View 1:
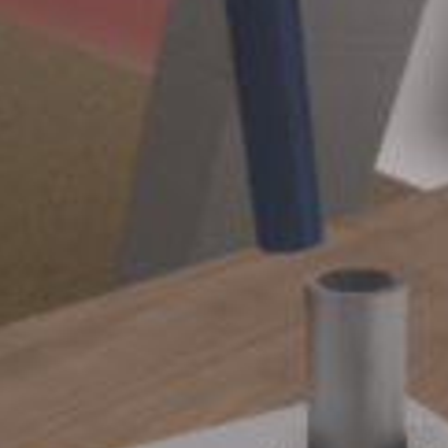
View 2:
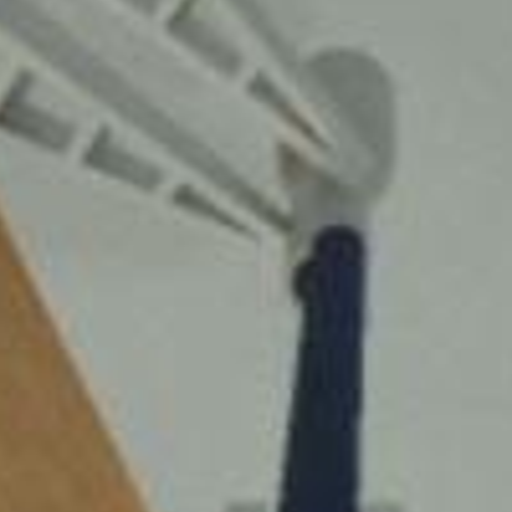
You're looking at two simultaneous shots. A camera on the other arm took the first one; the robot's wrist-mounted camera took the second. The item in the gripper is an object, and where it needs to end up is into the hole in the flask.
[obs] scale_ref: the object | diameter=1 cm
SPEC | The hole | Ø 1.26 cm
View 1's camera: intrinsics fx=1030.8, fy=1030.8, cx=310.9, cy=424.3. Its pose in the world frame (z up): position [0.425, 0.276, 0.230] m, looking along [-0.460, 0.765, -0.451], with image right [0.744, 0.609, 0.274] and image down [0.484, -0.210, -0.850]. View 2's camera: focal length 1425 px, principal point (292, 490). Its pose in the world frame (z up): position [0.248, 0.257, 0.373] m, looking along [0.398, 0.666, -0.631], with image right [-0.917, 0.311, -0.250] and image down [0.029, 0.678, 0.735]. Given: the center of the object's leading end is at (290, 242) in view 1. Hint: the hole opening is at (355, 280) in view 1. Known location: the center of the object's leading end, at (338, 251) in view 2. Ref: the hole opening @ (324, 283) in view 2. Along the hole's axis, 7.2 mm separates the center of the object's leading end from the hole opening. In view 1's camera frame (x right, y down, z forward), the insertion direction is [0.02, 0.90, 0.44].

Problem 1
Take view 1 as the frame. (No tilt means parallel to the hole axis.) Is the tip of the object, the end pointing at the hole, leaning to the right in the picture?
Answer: Yes
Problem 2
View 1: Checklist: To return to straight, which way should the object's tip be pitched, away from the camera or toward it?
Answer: The tip should be pitched 3.2° toward the camera.
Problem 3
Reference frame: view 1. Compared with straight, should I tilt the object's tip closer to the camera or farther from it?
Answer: Closer to the camera.
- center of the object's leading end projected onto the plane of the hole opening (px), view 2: (339, 232)
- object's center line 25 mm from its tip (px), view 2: (334, 307)
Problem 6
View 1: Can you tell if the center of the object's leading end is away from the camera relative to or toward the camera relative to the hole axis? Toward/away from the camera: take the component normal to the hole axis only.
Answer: toward
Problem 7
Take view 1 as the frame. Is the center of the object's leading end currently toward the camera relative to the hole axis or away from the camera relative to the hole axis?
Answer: toward
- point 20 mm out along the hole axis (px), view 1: (356, 149)
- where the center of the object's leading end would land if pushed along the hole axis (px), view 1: (291, 288)
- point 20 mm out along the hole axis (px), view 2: (319, 338)
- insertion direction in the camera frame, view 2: [0.06, -0.59, 0.80]
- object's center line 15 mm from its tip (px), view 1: (278, 141)
